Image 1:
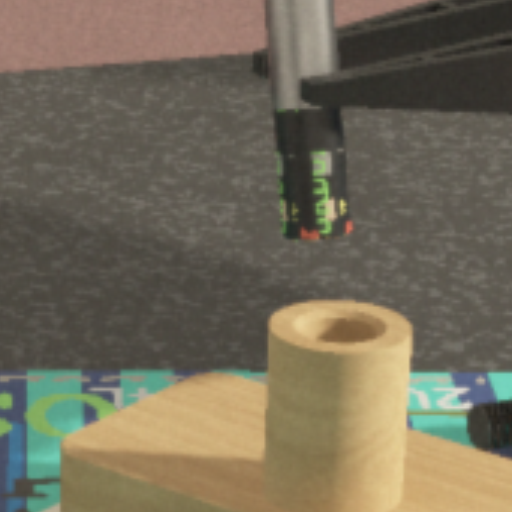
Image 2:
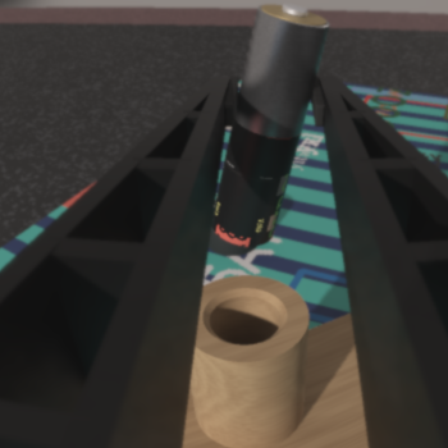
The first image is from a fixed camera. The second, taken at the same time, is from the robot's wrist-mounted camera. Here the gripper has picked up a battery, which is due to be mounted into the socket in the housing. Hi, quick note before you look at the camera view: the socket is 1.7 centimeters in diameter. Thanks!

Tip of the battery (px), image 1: (317, 235)
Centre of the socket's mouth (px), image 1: (340, 326)
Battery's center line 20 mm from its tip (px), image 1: (309, 138)
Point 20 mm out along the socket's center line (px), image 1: (344, 235)
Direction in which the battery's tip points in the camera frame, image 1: [0.09, 0.97, 0.22]
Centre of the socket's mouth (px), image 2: (244, 315)
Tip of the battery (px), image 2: (242, 228)
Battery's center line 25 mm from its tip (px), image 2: (266, 130)
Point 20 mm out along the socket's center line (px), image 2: (242, 250)
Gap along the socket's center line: 21.1 mm
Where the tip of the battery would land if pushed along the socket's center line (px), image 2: (244, 296)
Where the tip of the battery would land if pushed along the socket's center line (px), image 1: (312, 330)
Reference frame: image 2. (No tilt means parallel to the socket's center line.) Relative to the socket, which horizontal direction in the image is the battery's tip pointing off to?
Left
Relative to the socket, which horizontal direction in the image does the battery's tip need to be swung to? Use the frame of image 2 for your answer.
Right
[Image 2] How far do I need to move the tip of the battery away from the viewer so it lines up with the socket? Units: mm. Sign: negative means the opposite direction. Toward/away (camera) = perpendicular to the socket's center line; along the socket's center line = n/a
-6.7
